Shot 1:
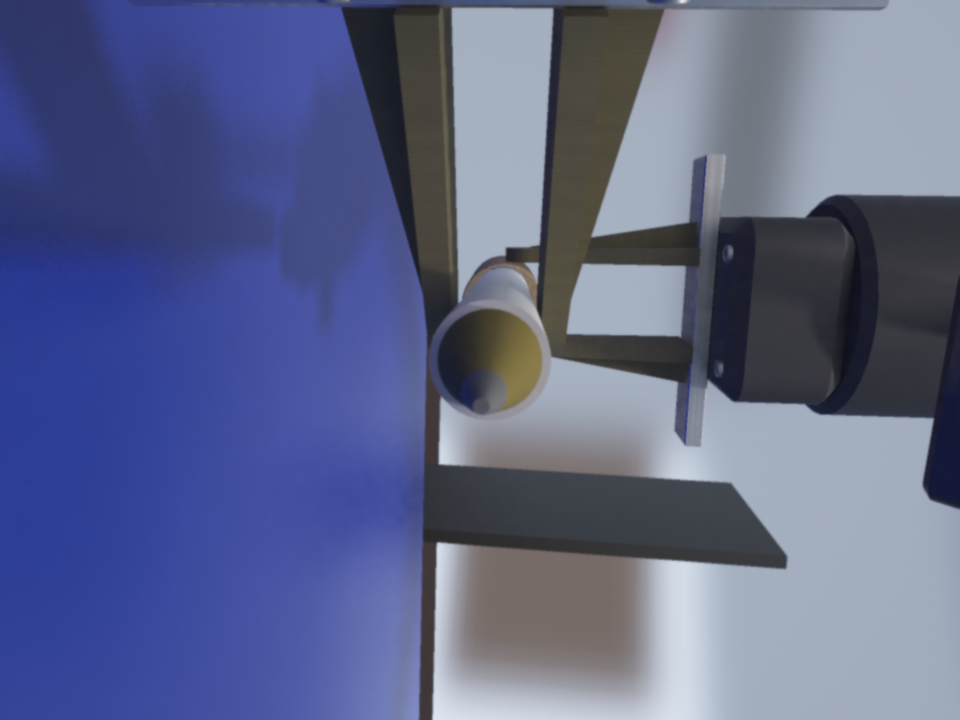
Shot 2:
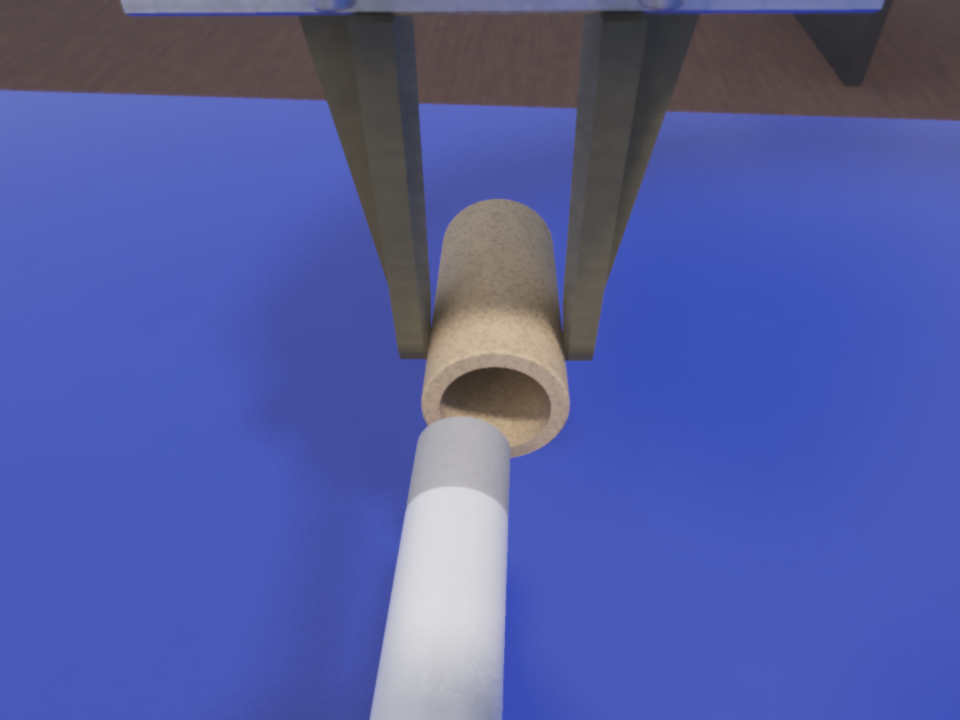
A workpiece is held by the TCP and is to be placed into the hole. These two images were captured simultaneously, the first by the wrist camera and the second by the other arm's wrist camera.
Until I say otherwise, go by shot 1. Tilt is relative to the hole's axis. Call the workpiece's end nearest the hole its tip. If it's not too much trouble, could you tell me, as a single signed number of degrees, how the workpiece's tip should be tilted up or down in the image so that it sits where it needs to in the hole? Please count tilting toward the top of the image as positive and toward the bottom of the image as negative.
+2°
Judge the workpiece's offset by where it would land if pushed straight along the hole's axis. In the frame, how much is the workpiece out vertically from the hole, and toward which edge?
4.9 mm, toward the top edge
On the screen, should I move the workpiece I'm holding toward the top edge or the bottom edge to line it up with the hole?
bottom
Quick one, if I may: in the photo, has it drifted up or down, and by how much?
Up, 4.9 mm
